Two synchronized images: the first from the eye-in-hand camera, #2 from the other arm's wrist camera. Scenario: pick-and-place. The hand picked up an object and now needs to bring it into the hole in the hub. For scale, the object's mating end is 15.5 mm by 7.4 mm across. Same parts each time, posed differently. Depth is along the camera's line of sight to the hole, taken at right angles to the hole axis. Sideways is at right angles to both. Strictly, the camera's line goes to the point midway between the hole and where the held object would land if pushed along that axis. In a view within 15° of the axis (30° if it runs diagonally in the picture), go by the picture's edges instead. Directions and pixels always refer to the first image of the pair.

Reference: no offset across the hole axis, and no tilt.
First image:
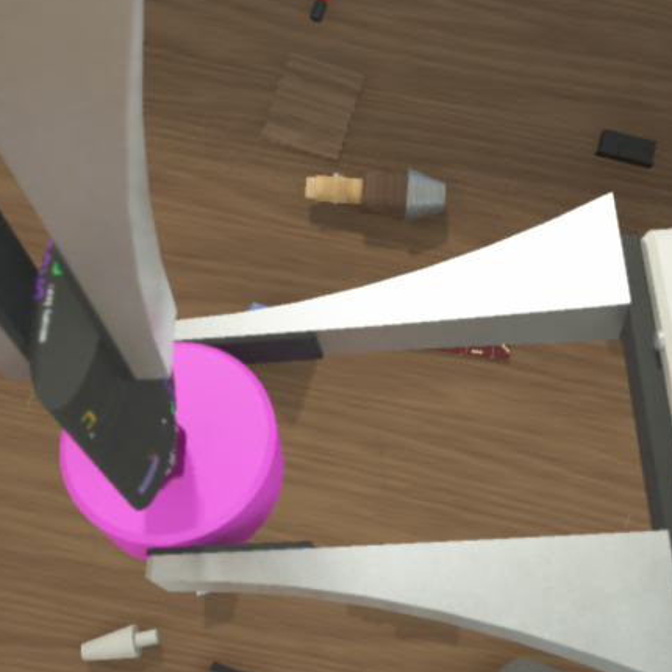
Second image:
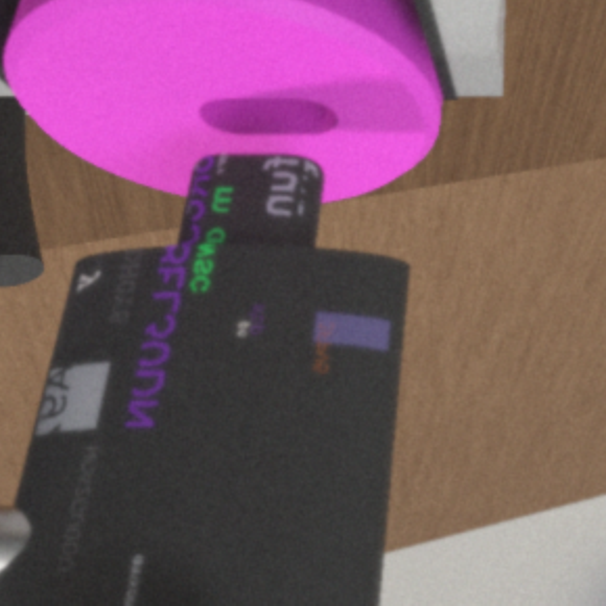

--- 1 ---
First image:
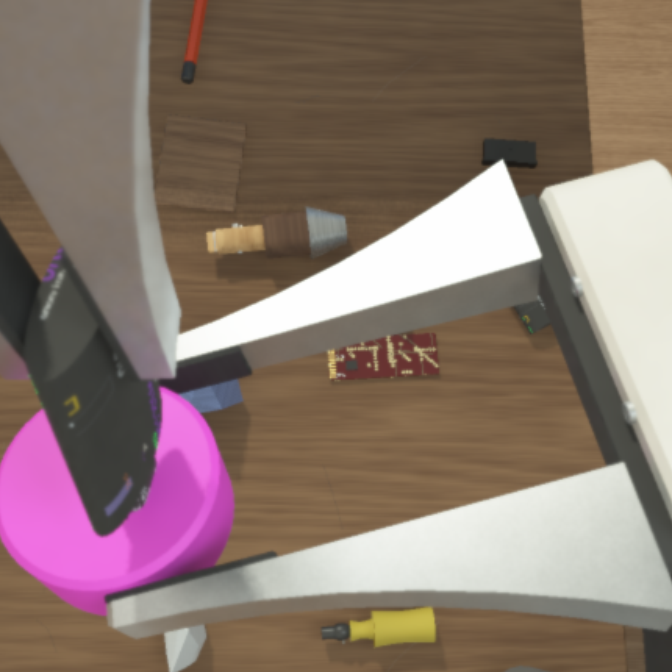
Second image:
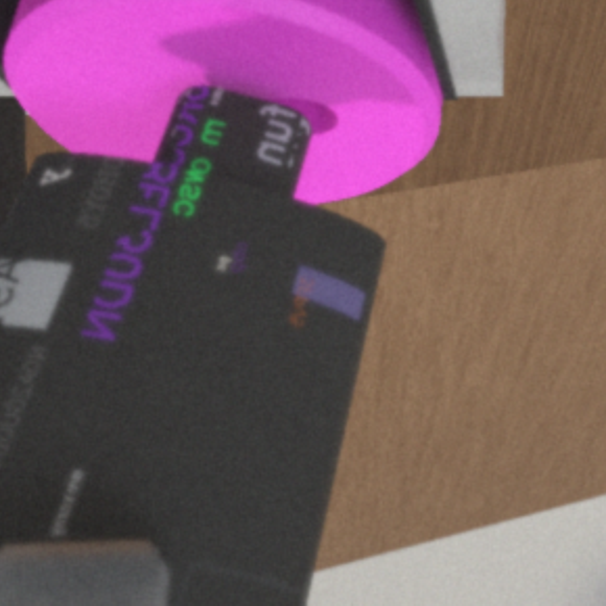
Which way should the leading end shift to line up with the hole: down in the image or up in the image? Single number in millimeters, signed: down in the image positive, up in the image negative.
+1.9
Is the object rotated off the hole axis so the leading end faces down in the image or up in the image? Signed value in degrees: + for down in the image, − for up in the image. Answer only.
+6
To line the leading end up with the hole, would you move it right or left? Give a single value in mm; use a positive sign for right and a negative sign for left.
-6.7
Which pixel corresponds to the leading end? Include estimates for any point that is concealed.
(135, 482)
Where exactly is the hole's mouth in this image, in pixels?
(108, 496)
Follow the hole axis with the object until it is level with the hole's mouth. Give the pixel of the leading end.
(139, 488)
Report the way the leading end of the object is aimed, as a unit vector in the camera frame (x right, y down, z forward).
[-0.09, 0.58, 0.81]

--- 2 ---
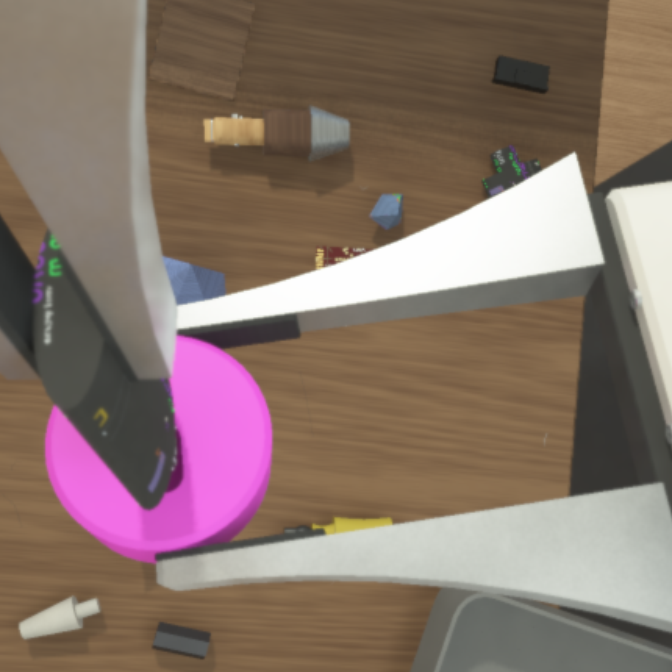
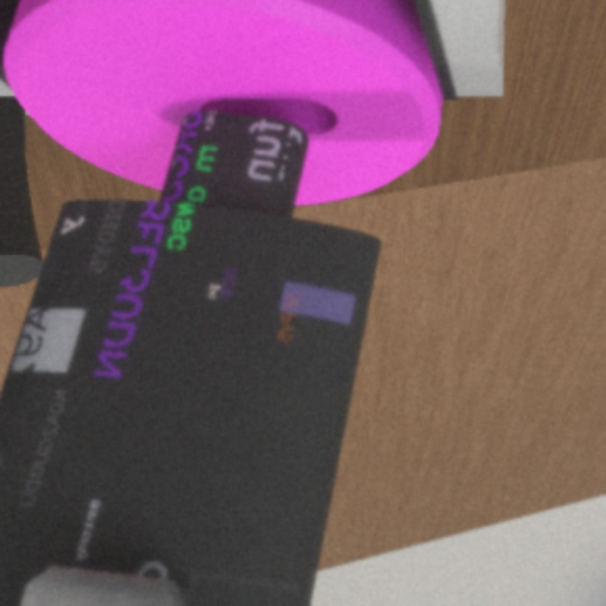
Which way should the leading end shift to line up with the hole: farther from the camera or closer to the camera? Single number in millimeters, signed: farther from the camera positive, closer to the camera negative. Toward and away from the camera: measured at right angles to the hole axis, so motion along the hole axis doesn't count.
-2.5
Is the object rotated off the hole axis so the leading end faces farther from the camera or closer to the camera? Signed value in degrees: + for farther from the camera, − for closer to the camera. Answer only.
-7
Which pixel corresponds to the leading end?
(160, 445)
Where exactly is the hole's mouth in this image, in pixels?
(163, 457)
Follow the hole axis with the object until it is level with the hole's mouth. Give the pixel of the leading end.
(161, 446)
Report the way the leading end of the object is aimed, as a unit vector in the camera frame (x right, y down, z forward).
[-0.01, 0.43, 0.90]

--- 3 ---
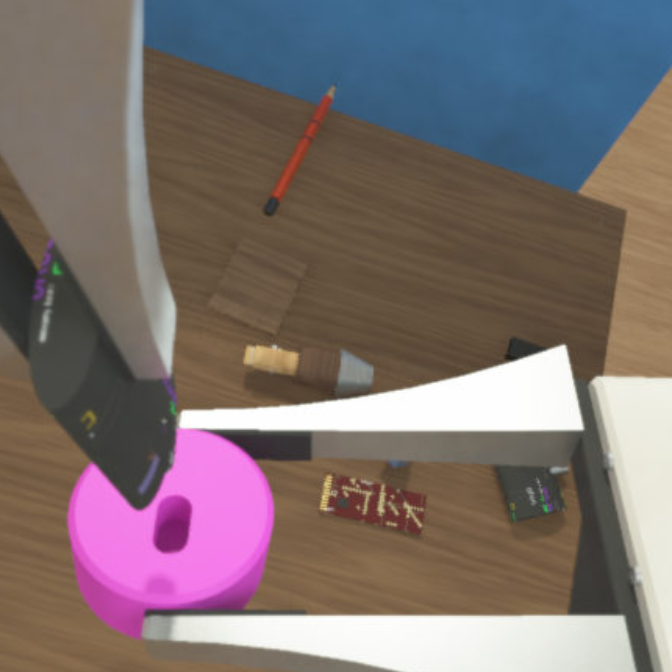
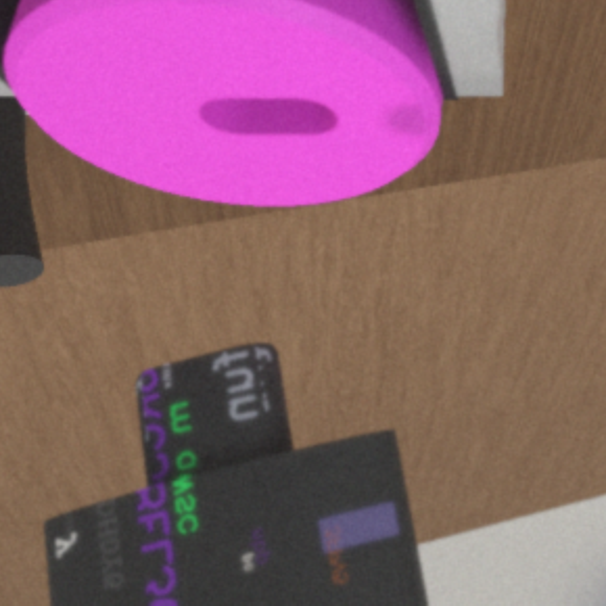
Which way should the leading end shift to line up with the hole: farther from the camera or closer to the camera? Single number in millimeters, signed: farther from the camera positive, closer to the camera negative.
-3.8
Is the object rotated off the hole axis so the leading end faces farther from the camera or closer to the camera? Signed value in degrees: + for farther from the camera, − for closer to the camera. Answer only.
+14
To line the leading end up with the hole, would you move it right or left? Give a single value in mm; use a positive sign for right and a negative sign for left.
+3.1
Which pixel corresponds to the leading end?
(160, 445)
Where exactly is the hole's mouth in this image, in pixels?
(172, 523)
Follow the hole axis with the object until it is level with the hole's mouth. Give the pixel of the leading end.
(160, 510)
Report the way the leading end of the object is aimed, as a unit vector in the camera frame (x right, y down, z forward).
[-0.01, 0.43, 0.90]

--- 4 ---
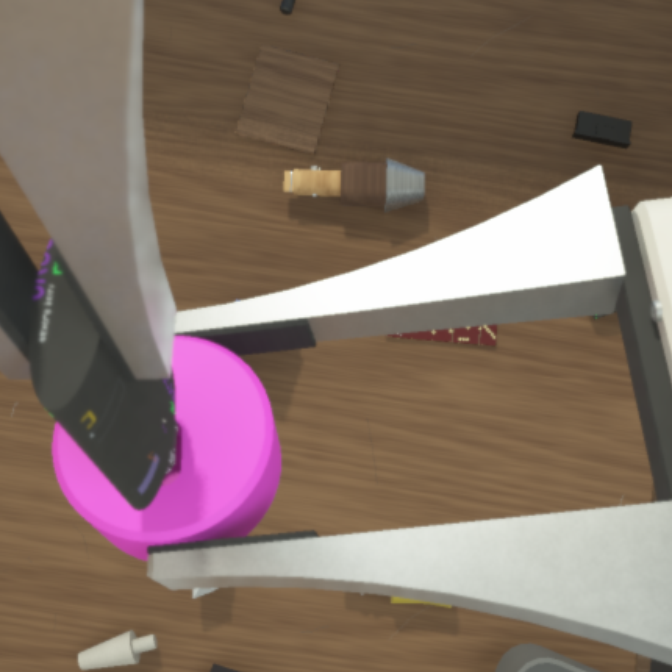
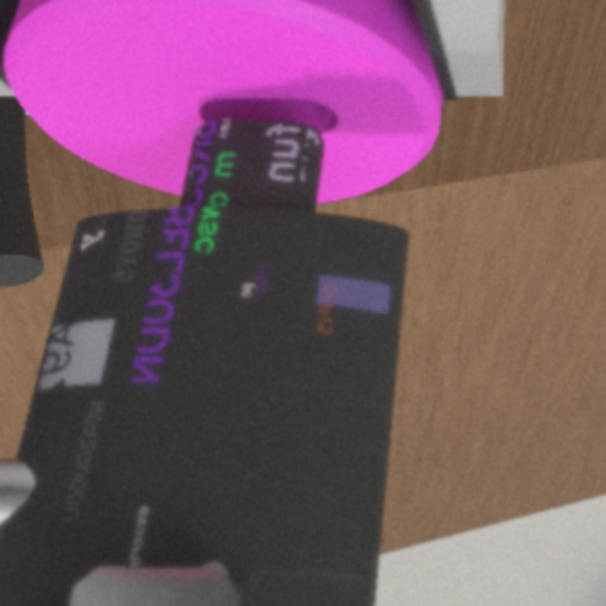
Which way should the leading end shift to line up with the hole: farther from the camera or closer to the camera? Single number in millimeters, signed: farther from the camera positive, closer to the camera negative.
-0.5
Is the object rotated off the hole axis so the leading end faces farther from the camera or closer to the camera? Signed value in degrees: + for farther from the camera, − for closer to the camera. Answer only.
0
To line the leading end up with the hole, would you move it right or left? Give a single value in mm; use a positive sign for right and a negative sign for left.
-0.3
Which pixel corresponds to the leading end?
(160, 444)
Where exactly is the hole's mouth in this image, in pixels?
(162, 451)
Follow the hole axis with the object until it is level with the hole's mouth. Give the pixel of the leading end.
(162, 448)
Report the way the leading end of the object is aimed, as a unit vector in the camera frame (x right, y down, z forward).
[-0.01, 0.43, 0.90]

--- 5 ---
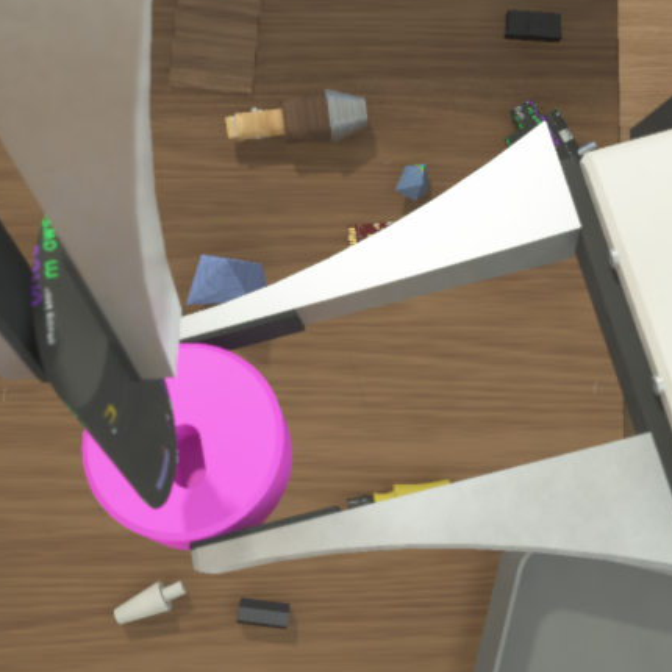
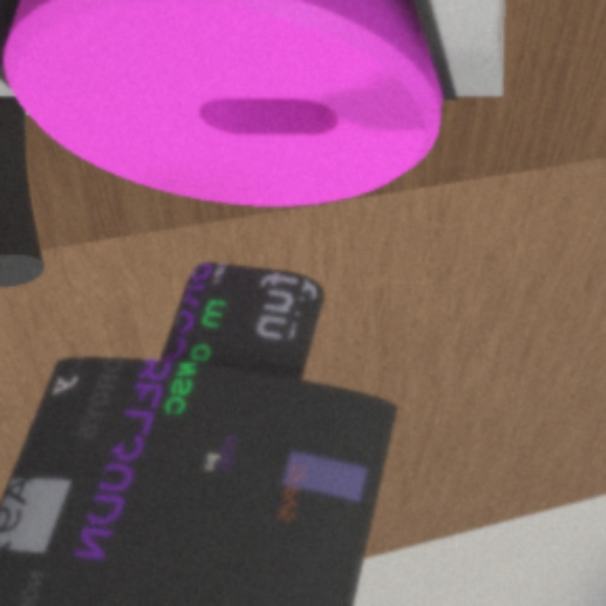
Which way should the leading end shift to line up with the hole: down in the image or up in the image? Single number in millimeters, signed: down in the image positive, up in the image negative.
-1.9
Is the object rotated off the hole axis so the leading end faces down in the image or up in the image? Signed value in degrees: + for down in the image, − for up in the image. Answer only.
+7
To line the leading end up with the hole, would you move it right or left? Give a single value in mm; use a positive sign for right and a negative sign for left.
+1.5
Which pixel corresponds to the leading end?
(160, 445)
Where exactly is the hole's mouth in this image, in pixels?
(186, 455)
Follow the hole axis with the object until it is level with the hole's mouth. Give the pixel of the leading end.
(180, 463)
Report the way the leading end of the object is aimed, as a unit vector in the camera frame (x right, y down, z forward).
[-0.01, 0.43, 0.90]
